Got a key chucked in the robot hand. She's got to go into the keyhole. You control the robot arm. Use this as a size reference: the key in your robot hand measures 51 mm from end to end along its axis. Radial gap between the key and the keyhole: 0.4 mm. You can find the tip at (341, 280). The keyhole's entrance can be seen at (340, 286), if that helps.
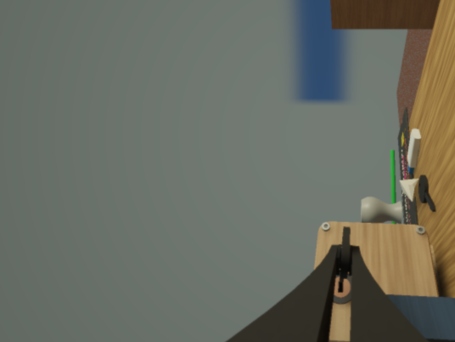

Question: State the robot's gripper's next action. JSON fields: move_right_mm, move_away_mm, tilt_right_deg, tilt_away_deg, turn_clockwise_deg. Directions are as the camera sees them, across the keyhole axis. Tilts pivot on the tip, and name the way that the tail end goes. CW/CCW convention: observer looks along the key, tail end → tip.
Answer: {"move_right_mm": -0.5, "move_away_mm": -0.3, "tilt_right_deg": -4, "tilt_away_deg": 1, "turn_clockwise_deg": 0}
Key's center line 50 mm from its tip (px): (346, 242)
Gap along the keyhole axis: 8.7 mm
